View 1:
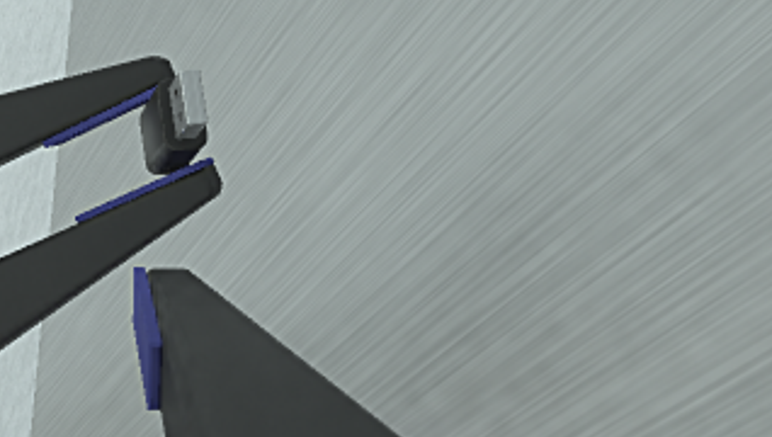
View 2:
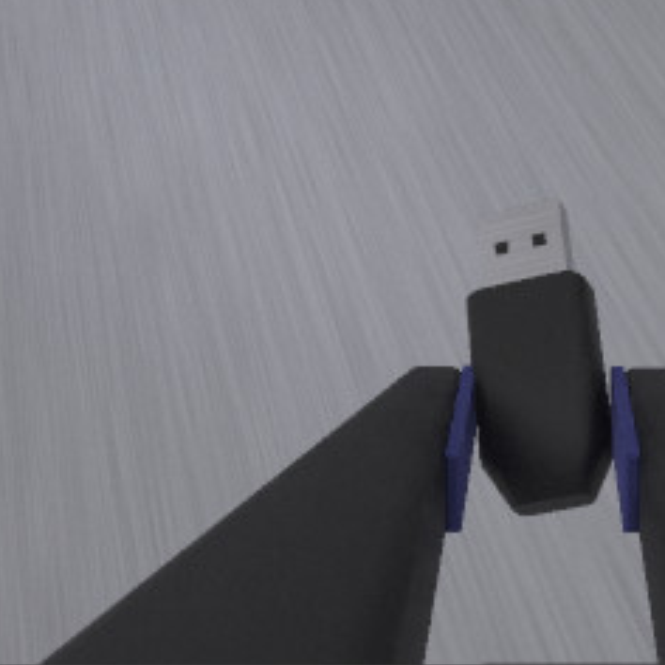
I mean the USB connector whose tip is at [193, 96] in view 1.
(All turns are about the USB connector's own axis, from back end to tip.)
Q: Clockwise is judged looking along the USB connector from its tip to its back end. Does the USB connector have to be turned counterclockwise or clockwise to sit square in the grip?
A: Counterclockwise

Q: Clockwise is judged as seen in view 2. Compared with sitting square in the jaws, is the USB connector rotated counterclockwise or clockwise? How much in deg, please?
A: Counterclockwise, 17 deg

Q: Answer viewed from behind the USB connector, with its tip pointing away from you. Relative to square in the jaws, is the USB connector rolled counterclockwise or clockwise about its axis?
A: Counterclockwise

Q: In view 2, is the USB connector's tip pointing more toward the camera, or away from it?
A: Away

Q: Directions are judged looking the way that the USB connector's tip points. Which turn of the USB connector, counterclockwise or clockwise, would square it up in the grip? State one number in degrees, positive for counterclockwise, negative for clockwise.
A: -17

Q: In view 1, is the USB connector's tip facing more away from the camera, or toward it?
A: Toward
